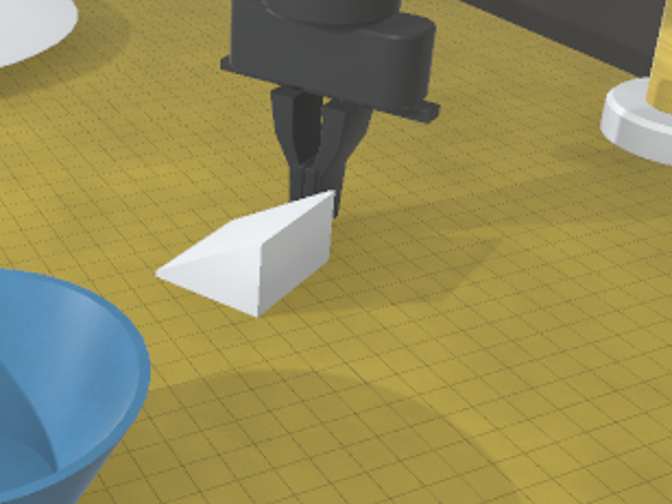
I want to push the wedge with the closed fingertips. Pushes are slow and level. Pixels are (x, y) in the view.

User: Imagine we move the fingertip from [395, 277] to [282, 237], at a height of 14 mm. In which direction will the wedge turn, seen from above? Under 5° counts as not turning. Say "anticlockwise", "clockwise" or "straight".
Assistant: anticlockwise
